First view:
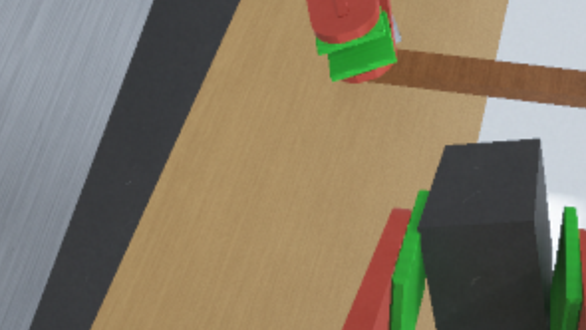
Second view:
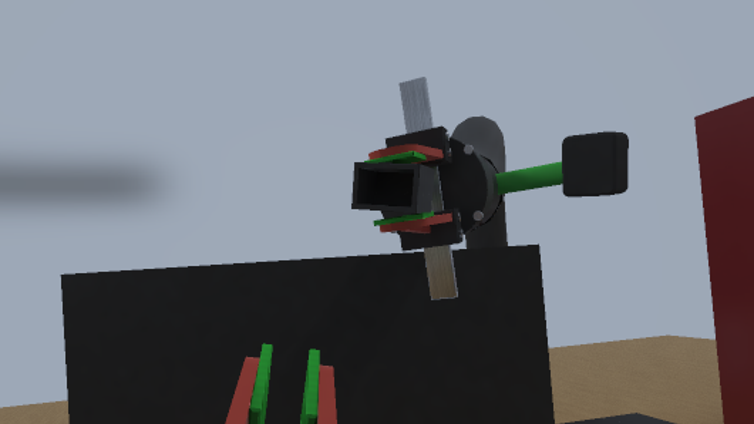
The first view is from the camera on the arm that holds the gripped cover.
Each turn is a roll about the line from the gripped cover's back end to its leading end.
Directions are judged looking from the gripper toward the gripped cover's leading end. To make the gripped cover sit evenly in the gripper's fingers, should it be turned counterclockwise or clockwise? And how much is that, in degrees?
13° clockwise
